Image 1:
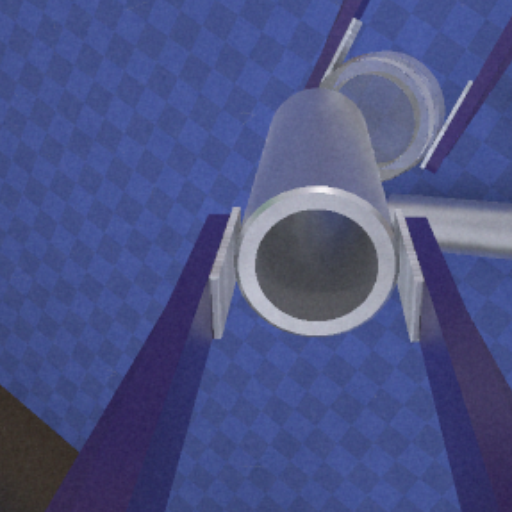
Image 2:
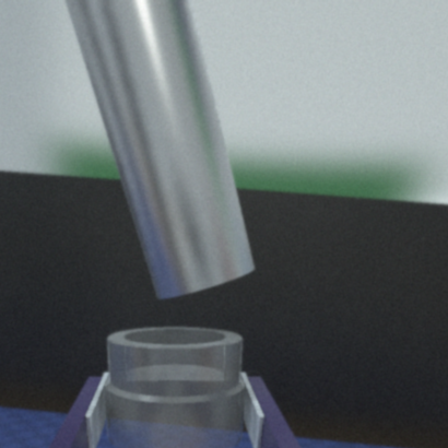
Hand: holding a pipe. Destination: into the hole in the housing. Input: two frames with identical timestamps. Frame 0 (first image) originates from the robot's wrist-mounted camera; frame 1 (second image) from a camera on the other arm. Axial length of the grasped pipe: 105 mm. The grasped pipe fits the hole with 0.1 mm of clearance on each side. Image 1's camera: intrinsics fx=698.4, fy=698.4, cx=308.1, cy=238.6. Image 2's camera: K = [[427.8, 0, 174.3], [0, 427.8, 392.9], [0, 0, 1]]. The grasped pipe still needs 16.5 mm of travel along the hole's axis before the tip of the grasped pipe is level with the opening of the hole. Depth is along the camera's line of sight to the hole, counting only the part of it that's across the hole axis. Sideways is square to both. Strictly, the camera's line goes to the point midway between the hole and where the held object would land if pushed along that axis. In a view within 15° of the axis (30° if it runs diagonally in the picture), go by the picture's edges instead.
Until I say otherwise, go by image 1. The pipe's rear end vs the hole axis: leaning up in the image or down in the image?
Down
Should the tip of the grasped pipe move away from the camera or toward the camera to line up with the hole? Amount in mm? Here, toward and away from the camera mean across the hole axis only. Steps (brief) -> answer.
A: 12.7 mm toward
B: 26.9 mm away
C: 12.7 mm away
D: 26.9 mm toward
Image 1: leading end at (318,137), hole at (367,122)
Image 2: leading end at (205,282), hole at (174,335)
Let g be the gap along the axis, d the offset away from image 1's camera, and s the offset downward in image 1
s ≈ -3.8 mm
In image 1 it looks 16.5 mm out along the axis: 0.26 g + 0.97 d + 0.03 s = 16.5
In image 2 it looks 17.6 mm out along the axis: 0.99 g + 0.13 d + 0.08 s = 17.6
Solving: g = 16.4 mm, d = 12.7 mm
Final answer: A
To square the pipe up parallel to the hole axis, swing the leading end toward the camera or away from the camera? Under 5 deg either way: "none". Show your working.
Leading end at (318,137)
50 mm back along its center line: (317,183)
If it were straight, that would be at (266,165)
The difference has a component of 33.4 px toward the camera
At about 3.4 px/mm, that's 33.4 / 3.4 = 9.8 mm
Its rear end leans asin(9.8 / 50) = 11° that way, so its leading end points away from the camera
Final answer: Toward
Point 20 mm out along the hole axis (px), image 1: (353,131)
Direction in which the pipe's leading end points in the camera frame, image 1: [0.02, -0.38, 0.92]
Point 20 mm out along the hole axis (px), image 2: (174,272)
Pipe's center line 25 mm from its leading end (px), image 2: (183,205)
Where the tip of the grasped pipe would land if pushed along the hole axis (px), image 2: (204,332)
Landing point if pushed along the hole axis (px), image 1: (331,130)
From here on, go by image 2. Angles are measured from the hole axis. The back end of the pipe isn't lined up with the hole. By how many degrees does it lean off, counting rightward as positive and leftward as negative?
-17°
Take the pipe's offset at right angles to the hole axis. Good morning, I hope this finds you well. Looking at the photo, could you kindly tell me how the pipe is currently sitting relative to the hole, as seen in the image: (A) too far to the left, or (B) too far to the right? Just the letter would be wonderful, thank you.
B
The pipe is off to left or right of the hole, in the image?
Right
